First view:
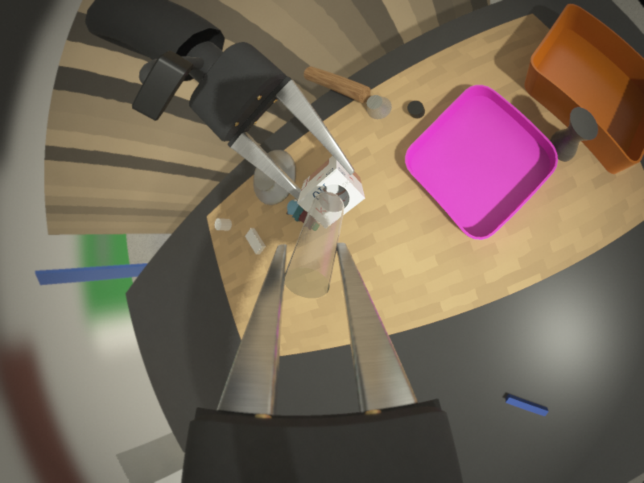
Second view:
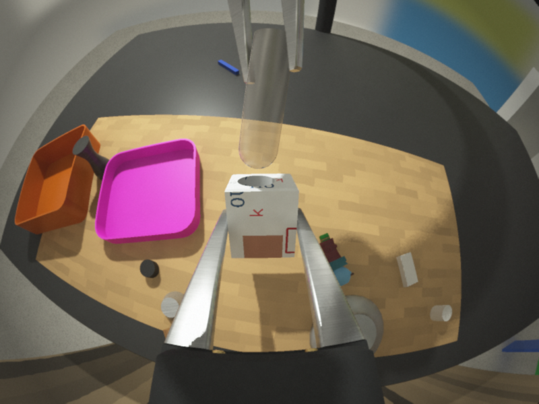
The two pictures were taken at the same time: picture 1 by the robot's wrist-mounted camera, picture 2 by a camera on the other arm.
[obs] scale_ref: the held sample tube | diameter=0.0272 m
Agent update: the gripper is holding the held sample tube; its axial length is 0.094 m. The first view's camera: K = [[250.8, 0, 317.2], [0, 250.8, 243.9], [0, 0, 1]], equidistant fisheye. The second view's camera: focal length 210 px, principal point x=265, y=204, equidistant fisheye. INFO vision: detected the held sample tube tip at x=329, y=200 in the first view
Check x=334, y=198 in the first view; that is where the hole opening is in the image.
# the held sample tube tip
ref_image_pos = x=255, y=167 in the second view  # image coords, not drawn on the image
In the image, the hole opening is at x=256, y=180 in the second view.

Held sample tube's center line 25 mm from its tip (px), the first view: x=325, y=216
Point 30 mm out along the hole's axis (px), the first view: x=333, y=214
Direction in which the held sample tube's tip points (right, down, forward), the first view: [0.18, -0.64, 0.74]
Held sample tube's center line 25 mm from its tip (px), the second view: x=260, y=132
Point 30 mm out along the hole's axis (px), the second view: x=255, y=140
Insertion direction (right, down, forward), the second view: [0.01, 0.91, 0.40]
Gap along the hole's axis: 11 mm
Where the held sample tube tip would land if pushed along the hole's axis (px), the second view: x=256, y=182
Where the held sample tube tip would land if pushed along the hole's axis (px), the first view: x=330, y=194
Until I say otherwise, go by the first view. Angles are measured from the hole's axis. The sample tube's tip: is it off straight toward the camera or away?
Toward, by 5.0°.
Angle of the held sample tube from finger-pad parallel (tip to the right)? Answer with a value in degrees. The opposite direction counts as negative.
12.7
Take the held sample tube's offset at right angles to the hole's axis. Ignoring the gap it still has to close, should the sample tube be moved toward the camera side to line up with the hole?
No
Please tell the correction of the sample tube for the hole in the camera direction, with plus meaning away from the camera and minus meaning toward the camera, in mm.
+3 mm
